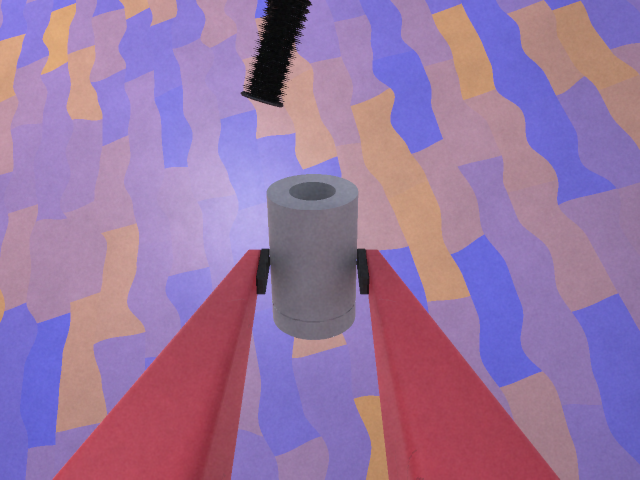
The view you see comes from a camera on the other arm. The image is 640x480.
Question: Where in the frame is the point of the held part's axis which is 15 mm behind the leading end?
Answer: (280, 31)
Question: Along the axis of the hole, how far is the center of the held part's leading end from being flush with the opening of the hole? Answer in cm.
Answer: 2.32 cm
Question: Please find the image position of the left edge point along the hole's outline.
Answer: (288, 191)
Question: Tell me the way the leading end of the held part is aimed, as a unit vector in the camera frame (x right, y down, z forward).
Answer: [-0.29, 0.92, 0.25]
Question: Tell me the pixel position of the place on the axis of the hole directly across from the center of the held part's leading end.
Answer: (311, 95)
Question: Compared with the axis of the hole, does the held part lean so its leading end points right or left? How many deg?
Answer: 18 degrees left
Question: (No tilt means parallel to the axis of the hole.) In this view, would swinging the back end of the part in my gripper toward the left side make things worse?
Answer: No
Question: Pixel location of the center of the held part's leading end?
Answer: (261, 101)
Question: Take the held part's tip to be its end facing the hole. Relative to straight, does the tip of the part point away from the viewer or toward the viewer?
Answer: toward
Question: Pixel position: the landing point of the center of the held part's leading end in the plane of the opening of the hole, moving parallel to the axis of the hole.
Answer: (266, 199)
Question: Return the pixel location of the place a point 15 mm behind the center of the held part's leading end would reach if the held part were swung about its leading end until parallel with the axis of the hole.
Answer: (257, 29)
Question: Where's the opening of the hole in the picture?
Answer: (312, 190)
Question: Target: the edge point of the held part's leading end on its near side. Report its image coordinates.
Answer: (262, 102)
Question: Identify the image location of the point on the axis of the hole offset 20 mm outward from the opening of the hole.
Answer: (311, 109)
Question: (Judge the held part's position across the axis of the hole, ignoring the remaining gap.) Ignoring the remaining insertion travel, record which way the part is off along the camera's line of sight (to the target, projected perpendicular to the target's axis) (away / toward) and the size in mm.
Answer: Toward, 4.1 mm
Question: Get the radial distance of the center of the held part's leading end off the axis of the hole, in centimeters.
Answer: 1.17
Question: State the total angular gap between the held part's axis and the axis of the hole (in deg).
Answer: 21
